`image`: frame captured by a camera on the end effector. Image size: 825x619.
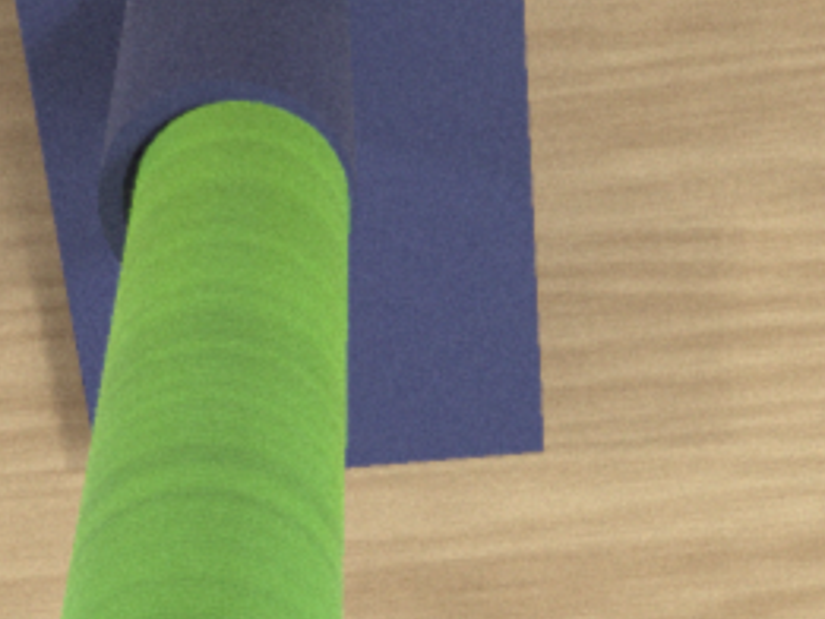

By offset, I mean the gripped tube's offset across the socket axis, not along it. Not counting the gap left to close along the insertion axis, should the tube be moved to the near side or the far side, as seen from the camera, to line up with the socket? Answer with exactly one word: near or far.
far
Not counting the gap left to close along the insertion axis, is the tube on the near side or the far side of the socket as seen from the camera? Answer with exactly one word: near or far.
near
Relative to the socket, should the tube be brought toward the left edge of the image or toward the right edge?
It should be brought toward the left edge.
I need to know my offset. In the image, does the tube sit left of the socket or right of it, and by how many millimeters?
Right of it, 1.3 mm
